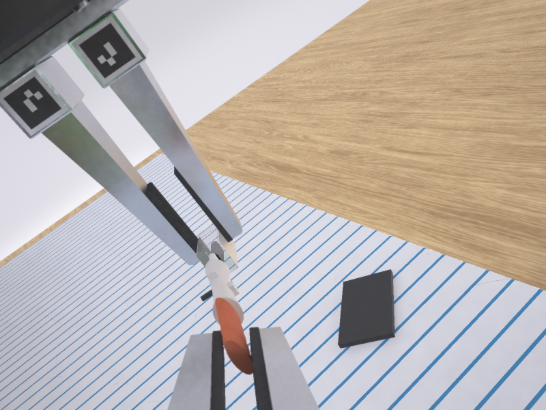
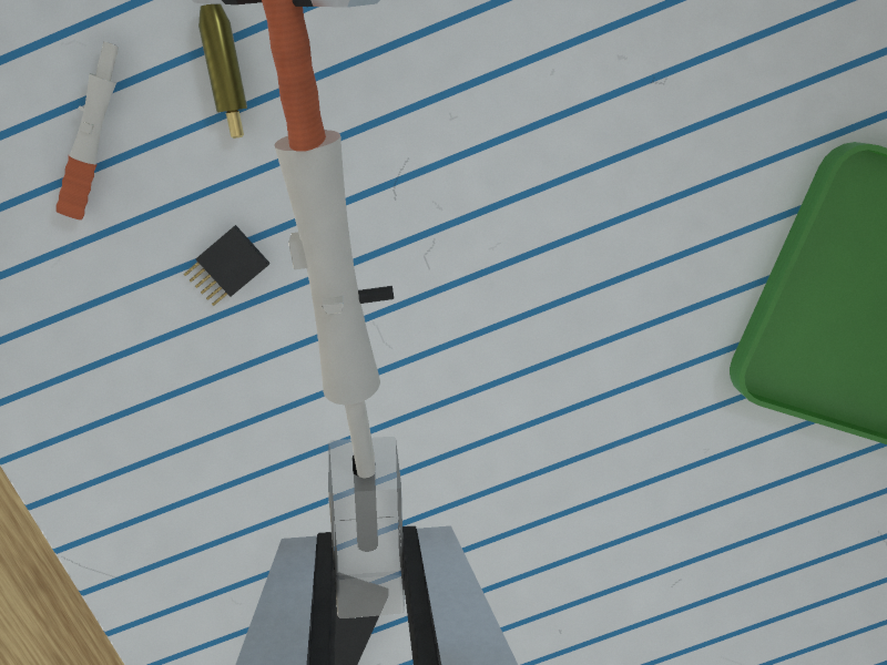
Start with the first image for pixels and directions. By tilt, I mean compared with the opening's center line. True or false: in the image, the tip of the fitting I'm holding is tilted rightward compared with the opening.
False

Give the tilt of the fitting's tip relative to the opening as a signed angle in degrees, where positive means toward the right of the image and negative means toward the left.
-5°

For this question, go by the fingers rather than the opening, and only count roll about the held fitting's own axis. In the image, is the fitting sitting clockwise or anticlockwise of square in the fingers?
anticlockwise

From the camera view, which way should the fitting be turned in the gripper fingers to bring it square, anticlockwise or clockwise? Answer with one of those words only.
clockwise

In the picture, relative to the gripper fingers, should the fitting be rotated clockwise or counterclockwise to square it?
It should be rotated clockwise.

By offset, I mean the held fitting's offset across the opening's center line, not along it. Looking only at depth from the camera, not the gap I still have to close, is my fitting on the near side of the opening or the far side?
It's on the near side.

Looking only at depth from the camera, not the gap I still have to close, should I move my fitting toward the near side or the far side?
Toward the far side.

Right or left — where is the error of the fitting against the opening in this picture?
Left

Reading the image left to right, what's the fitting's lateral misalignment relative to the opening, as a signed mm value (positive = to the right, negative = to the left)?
-1.0 mm

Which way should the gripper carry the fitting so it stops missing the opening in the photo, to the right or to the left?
It should carry it to the right.

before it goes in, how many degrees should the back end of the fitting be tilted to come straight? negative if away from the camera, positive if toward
-4°

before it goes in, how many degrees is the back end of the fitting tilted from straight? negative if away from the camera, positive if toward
+4°

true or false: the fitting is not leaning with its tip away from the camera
false
